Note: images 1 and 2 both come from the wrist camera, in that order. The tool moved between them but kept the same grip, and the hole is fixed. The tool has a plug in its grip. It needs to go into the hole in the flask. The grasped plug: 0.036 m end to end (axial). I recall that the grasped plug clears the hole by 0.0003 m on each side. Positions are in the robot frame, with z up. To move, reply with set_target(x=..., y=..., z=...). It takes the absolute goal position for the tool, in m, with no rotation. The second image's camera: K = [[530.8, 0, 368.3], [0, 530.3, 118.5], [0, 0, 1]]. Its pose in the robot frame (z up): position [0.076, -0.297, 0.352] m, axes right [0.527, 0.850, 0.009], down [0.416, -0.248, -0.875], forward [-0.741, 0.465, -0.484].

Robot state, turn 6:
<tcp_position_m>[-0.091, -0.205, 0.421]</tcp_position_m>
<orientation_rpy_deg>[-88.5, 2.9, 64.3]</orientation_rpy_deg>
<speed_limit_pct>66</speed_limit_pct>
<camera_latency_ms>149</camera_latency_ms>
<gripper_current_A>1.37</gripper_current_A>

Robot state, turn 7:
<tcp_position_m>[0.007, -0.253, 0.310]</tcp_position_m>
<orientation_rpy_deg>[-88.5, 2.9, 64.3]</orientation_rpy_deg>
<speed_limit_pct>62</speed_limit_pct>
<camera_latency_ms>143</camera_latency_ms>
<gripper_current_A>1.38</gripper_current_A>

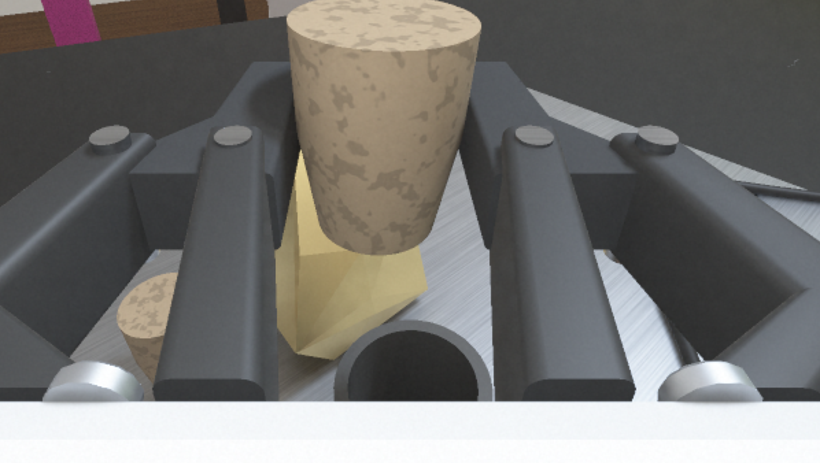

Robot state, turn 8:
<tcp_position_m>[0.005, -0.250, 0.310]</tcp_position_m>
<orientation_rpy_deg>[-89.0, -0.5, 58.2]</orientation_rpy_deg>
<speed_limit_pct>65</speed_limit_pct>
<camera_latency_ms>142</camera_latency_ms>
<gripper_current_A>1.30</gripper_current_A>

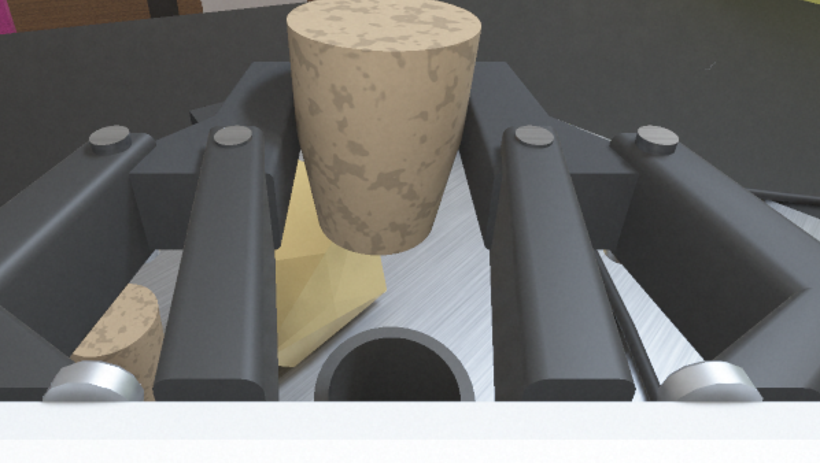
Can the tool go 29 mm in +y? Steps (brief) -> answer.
Now at [0.005, -0.250, 0.310]
Move by [0.000, 0.029, 0.000]
x: 0.005 + 0.000 = 0.005
y: -0.250 + 0.029 = -0.221
z: 0.310 + 0.000 = 0.310
Final answer: set_target(x=0.005, y=-0.221, z=0.310)
